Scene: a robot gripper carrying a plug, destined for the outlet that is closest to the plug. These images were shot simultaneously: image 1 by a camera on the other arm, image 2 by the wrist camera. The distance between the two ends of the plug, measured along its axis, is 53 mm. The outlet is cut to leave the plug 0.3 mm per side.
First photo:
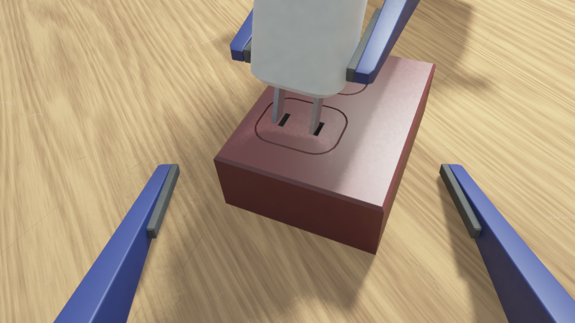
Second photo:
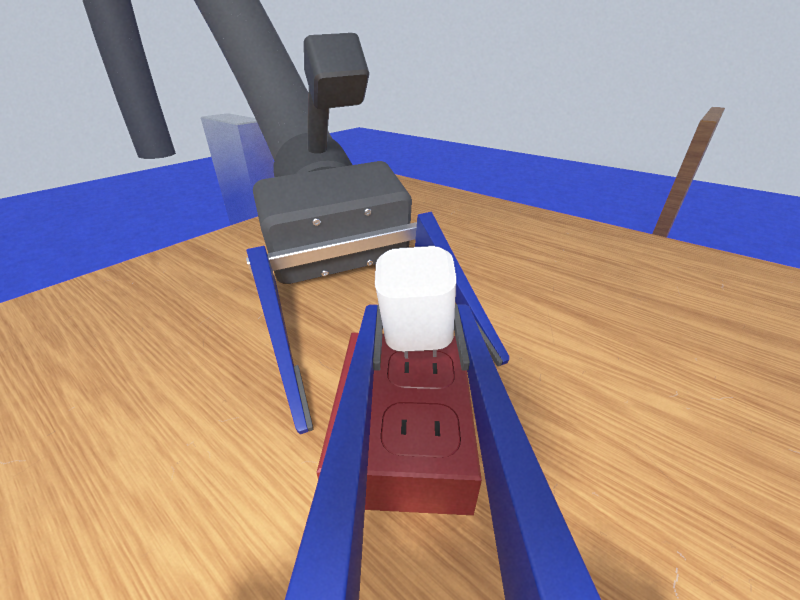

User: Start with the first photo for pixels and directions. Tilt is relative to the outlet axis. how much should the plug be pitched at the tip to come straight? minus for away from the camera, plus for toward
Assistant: -10°

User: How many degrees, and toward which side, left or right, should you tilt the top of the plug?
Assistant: 9 degrees, left

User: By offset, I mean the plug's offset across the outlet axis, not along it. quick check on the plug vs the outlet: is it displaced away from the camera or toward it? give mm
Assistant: toward the camera, 5.0 mm

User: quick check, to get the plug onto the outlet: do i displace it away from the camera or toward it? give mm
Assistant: away from the camera, 5.0 mm

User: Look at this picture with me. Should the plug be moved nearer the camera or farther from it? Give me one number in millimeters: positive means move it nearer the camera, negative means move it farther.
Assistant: -5.0 mm

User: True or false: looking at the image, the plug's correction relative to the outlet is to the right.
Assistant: True

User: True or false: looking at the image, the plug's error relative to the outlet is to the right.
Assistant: False

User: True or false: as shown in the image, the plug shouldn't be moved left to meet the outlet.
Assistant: True
